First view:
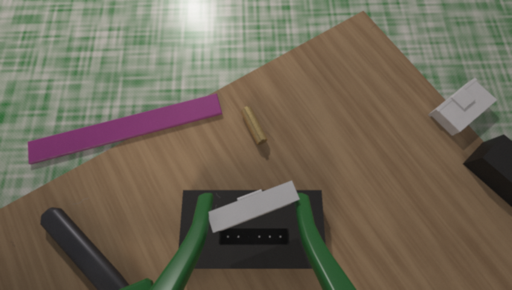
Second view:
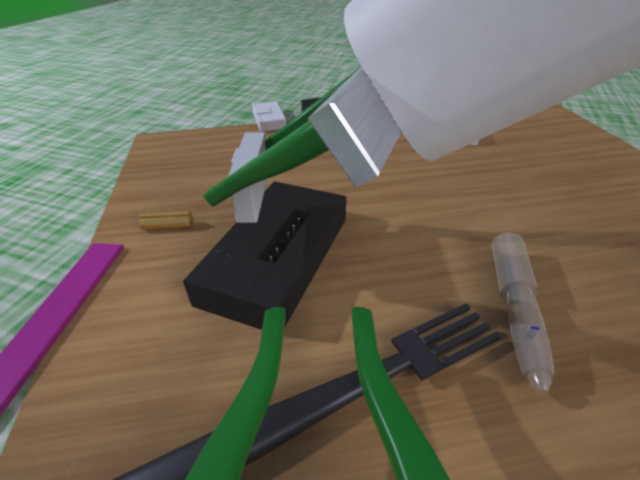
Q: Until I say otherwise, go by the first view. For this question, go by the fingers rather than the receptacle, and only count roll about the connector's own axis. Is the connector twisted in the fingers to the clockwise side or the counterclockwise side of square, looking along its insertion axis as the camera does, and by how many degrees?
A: the counterclockwise side, 20.5 degrees
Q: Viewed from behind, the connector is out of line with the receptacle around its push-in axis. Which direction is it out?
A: Counterclockwise
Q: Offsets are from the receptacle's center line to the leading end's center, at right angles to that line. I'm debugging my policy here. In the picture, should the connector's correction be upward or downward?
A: Downward
